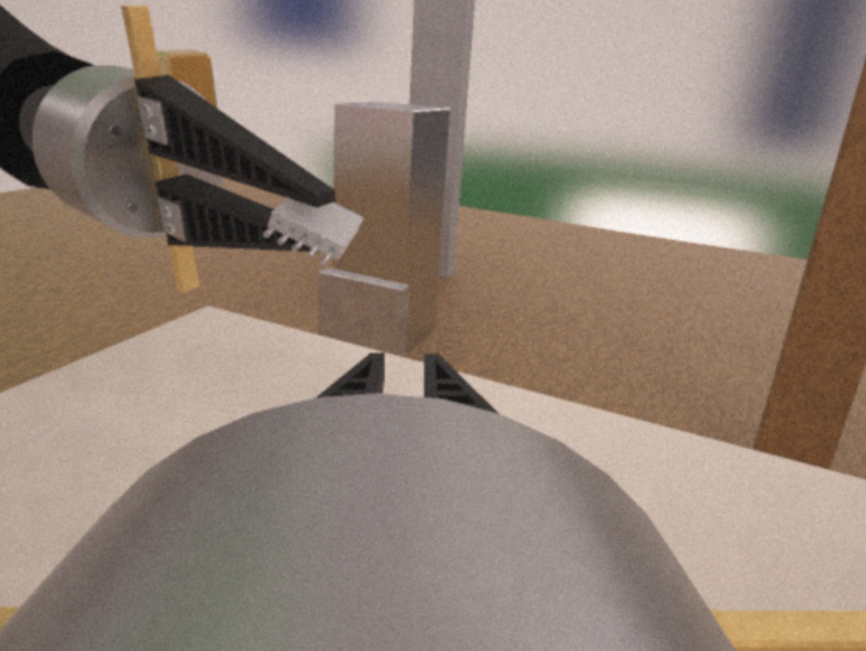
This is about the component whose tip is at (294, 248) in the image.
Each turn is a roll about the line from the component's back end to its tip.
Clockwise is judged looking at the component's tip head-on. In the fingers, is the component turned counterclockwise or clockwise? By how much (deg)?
24 deg clockwise

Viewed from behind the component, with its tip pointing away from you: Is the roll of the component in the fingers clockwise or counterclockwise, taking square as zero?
Counterclockwise
